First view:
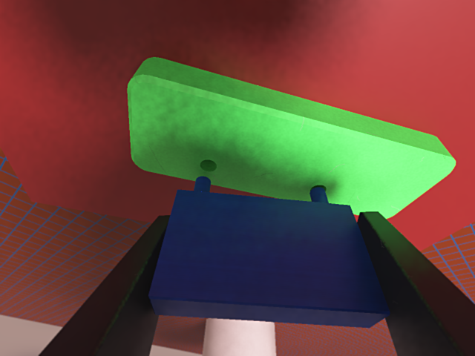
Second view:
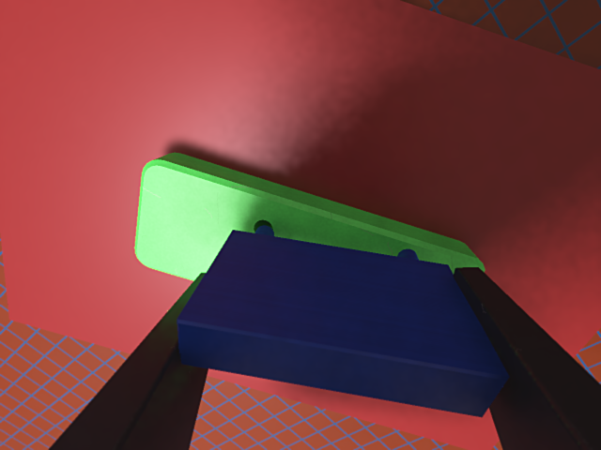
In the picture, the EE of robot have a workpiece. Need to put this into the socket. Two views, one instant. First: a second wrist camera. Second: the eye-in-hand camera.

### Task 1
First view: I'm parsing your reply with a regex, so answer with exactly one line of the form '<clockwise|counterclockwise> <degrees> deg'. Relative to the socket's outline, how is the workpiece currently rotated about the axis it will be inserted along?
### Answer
counterclockwise 9 deg

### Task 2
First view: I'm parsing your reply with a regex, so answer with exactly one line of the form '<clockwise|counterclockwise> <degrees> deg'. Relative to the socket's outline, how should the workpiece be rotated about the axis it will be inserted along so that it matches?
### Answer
clockwise 9 deg

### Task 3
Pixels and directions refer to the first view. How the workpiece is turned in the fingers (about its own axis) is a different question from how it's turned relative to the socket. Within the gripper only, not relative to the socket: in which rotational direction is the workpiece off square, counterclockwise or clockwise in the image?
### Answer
Clockwise

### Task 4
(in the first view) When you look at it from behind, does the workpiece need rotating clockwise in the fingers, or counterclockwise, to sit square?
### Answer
counterclockwise

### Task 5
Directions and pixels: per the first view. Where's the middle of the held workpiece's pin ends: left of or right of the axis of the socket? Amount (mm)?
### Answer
left, 1.6 mm

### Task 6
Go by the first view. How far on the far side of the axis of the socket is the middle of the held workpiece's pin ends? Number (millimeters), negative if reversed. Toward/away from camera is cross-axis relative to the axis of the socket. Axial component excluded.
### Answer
2.2

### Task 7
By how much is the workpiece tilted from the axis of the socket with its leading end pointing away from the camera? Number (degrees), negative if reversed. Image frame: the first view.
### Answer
4

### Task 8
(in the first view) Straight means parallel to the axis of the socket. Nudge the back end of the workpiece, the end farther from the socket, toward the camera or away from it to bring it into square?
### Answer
Away from it

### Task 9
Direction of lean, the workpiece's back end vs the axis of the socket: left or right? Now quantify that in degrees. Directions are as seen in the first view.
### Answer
right, 2°

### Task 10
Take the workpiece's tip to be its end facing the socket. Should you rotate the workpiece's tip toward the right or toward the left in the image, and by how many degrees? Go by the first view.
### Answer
Toward the right, 2°
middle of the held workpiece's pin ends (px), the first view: (260, 185)
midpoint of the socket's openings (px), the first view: (265, 178)
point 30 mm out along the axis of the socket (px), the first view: (269, 268)
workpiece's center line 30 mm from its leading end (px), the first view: (266, 273)
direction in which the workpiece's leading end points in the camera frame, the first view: [0.02, -0.69, 0.73]
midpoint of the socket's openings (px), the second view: (329, 249)
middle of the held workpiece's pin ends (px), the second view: (335, 244)
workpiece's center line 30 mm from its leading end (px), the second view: (334, 327)
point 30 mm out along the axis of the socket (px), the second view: (330, 323)
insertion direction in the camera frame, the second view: [0.08, -0.39, 0.92]
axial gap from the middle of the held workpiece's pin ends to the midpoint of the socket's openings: 1.3 mm
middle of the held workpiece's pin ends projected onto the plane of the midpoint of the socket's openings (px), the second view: (335, 242)
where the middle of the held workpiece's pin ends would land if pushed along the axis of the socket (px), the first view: (260, 182)

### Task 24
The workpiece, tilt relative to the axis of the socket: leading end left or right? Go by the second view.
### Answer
right

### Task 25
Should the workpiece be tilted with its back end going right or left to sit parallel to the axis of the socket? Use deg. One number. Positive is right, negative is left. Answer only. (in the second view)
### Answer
2
